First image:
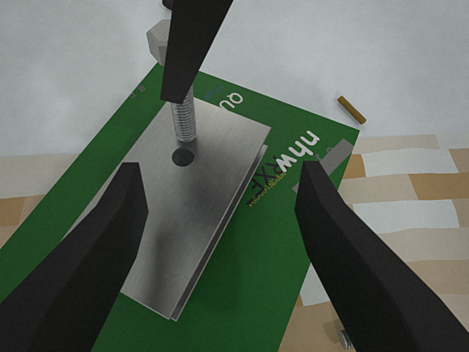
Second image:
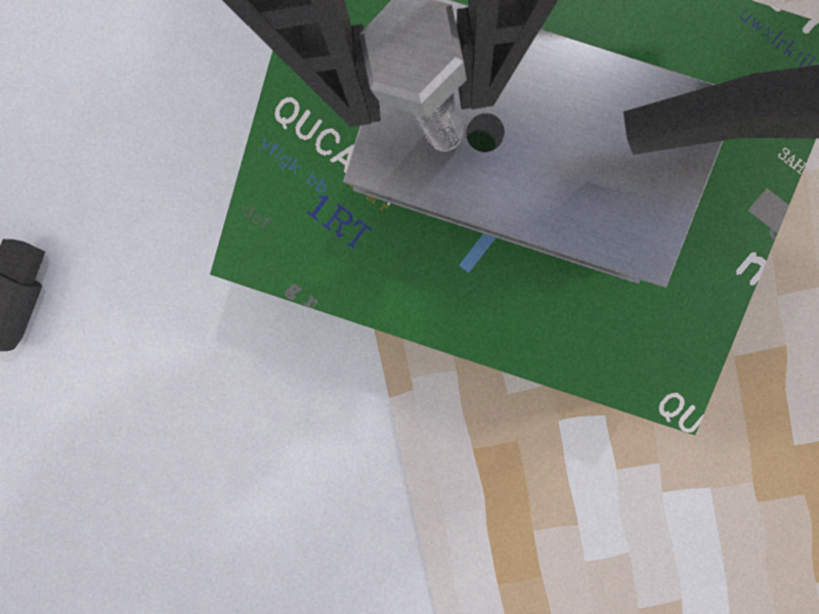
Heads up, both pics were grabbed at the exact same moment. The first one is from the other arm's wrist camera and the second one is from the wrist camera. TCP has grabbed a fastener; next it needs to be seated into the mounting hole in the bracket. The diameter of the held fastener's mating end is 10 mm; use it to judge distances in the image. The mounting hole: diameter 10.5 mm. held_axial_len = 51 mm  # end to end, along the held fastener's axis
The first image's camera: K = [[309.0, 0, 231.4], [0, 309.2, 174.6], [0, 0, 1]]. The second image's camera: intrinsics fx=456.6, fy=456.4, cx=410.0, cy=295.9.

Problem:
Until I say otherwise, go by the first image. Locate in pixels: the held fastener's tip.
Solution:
(186, 134)

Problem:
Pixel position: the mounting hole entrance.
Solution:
(183, 156)

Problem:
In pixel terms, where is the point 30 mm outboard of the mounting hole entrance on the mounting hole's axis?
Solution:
(171, 115)

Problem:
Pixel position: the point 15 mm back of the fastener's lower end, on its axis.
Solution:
(183, 110)

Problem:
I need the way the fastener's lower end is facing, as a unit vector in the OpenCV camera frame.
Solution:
[-0.03, 0.58, 0.82]

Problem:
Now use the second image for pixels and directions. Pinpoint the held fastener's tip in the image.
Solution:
(445, 133)

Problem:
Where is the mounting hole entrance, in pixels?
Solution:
(485, 132)

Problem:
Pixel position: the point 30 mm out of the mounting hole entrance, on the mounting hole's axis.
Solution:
(502, 94)

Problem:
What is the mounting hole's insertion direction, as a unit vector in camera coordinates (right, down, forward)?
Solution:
[0.05, -0.09, 0.99]

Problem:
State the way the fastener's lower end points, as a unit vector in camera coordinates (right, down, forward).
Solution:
[0.19, -0.07, 0.98]

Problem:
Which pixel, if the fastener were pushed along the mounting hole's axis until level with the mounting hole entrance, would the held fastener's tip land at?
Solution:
(445, 135)

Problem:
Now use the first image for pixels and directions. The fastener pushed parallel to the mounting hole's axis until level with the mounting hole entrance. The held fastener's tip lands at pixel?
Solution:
(187, 136)

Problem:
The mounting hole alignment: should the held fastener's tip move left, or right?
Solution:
Left

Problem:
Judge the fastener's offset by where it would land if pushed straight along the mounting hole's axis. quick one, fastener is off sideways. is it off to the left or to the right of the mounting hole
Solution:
to the right

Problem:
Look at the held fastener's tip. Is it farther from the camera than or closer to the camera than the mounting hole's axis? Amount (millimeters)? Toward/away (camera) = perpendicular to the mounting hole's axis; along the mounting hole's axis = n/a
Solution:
Farther, 10.2 mm

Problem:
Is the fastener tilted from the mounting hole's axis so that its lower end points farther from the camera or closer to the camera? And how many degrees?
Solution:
Closer, 7 degrees

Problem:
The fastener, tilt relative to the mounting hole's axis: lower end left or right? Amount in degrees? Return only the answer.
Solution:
Left, 4 degrees

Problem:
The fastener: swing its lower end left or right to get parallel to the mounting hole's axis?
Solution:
Right
